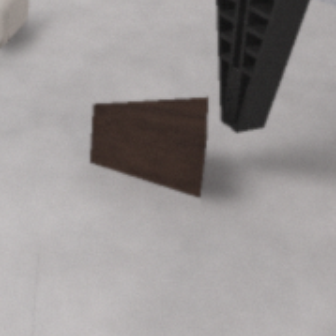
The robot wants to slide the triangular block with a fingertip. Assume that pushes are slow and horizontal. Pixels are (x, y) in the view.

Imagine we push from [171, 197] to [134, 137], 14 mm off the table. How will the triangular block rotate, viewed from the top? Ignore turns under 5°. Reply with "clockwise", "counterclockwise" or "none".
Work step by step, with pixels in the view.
In the view, it goes mostly up.
The center of mass is at [166, 141].
The push's line passes left of the center of mass.
Pushing up, left of the center of mass, turns it clockwise.
Answer: clockwise
